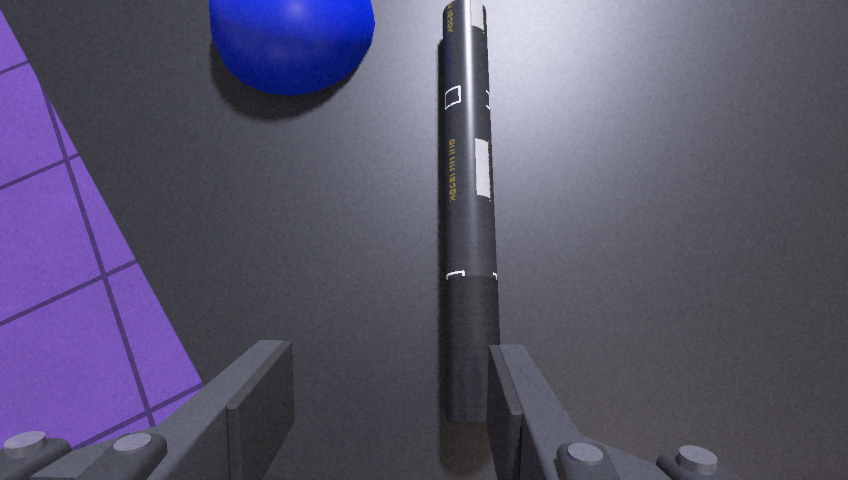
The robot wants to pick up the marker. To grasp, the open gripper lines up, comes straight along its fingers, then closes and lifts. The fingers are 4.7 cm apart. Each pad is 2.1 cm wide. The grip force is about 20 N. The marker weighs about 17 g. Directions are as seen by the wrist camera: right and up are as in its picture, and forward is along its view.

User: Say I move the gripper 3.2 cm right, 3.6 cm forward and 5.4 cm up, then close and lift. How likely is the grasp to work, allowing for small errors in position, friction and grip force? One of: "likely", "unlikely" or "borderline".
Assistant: borderline

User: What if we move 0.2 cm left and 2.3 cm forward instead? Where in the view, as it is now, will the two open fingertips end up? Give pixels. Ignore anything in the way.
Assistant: (308, 358) and (470, 362)

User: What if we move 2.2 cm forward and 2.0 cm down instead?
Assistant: (312, 430) and (476, 433)

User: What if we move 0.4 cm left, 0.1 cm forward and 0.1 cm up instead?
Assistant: (278, 375) and (469, 379)
